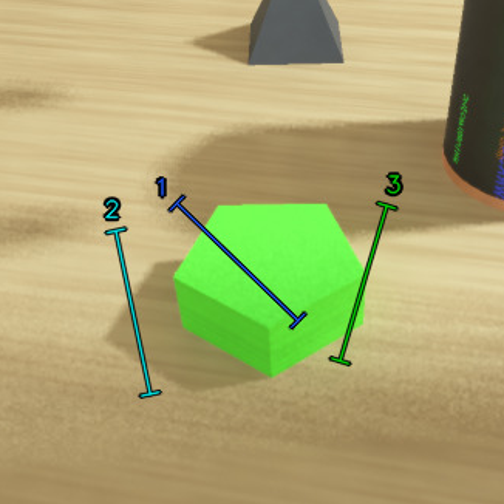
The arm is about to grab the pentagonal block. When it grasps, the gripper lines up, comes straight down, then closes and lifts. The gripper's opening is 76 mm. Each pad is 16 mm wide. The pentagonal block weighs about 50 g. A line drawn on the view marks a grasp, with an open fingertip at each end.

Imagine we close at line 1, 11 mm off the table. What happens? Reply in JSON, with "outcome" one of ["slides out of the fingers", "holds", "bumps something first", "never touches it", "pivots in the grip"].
{"outcome": "bumps something first"}
